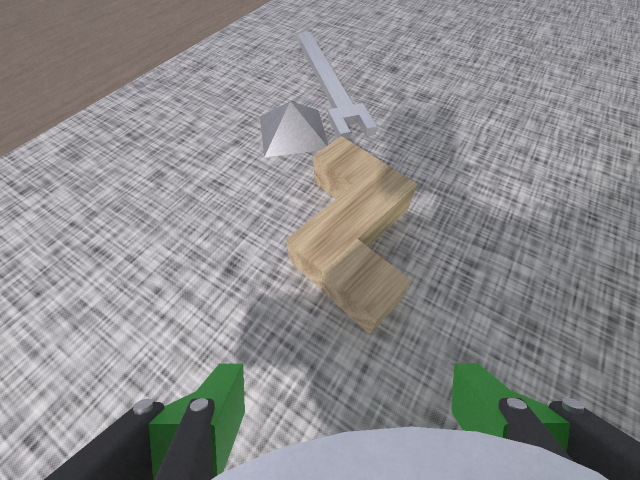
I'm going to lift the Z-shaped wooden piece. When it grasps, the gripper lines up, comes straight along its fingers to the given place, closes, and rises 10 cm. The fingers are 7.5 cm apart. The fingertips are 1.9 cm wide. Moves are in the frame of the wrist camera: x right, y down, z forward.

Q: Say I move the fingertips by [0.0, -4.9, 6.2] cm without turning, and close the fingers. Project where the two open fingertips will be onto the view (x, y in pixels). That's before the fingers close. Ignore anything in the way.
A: [271, 247] and [405, 246]

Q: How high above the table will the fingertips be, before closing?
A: 1.5 cm

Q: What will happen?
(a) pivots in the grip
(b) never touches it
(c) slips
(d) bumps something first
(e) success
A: e
